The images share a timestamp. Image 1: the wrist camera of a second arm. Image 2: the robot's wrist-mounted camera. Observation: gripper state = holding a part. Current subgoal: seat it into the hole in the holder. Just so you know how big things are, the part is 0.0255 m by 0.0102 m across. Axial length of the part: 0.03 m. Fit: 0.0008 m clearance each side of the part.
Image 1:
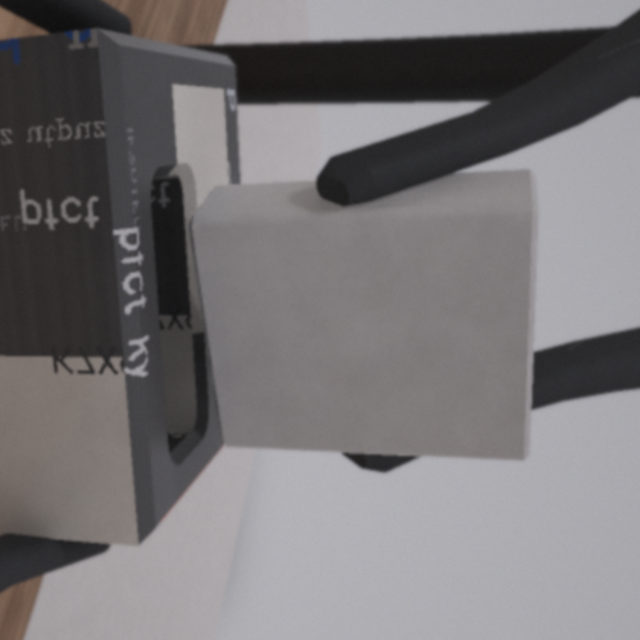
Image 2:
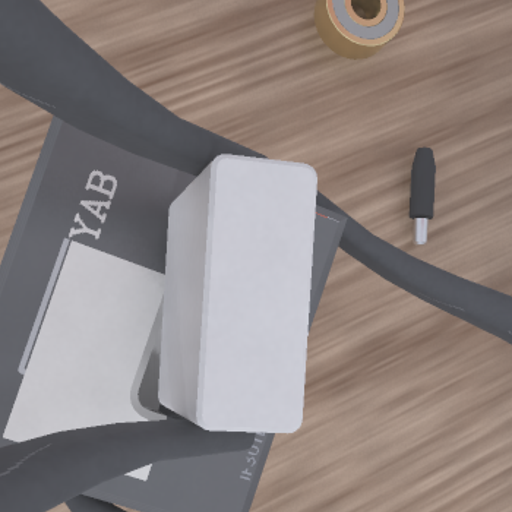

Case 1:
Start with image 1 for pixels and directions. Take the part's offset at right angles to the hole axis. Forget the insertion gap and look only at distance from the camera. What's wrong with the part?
Too far from the camera.

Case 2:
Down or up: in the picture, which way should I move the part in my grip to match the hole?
up

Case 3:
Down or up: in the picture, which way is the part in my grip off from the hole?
down
